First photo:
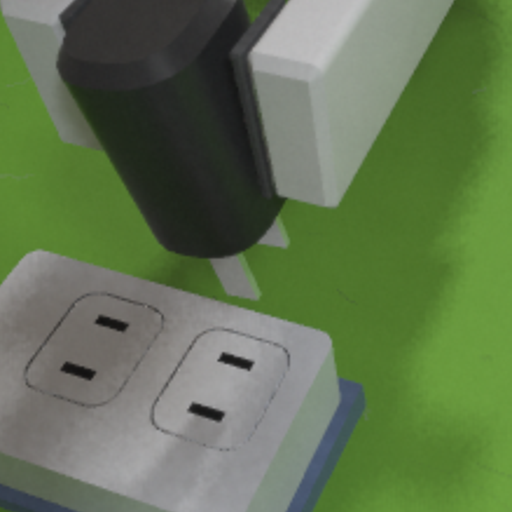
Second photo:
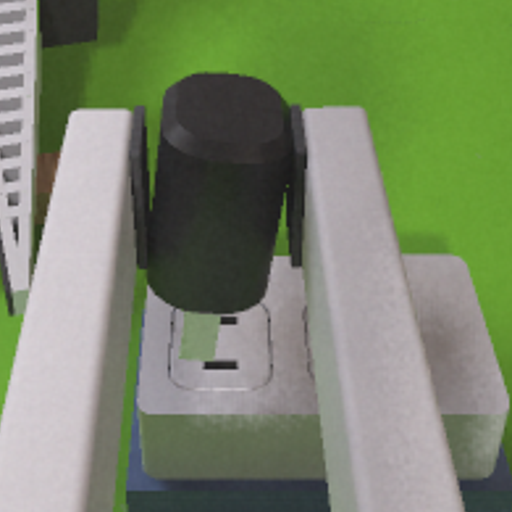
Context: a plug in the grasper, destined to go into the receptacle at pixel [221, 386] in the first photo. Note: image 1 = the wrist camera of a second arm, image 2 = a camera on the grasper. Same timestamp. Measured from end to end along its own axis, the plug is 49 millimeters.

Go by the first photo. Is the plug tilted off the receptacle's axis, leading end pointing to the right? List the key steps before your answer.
Leading end at [259, 269]
30 mm back along its center line: [196, 130]
If it were straight, that would be at [223, 128]
The difference has a component of 26.2 px to the left
At about 6.72 px/mm, that's 26.2 / 6.72 = 3.9 mm
Its rear end leans asin(3.9 / 30) = 7° that way, so its leading end points to the right
So: yes
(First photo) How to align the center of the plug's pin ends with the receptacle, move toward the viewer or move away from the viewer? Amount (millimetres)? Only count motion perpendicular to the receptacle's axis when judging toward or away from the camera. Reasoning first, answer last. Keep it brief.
The first photo: leading end at [259, 269], receptacle at [221, 386]
The second photo: leading end at [196, 334], receptacle at [220, 342]
Let g be the gap along the axis, d the offset away from the first photo's camera, and s the offset to the right in the first photo
s ≈ 13.4 mm
In the first photo it looks 17.6 mm out along the axis: 0.61 g + 0.79 d - 0.06 s = 17.6
In the second photo it looks 1.4 mm out along the axis: 0.7 g - 0.55 d - 0.46 s = 1.4
Solving: g = 18.1 mm, d = 9.3 mm
So: toward, 9.3 mm
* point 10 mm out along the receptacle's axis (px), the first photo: [209, 354]
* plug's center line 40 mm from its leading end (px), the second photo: [222, 152]
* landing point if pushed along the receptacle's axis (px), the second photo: [198, 400]
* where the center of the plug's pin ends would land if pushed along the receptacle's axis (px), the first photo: [275, 332]
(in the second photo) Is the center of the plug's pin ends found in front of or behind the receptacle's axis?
in front
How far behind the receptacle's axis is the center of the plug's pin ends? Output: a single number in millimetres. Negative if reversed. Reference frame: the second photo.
-15.5
